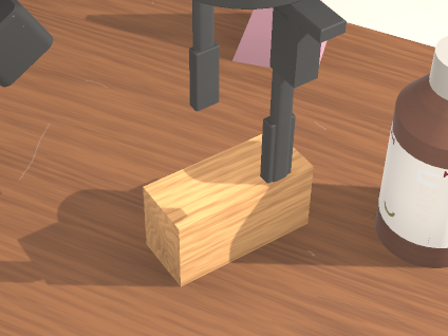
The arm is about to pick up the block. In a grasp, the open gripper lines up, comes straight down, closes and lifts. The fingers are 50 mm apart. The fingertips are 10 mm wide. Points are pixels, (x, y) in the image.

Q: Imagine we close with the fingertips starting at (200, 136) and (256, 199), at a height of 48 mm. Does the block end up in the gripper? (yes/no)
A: no
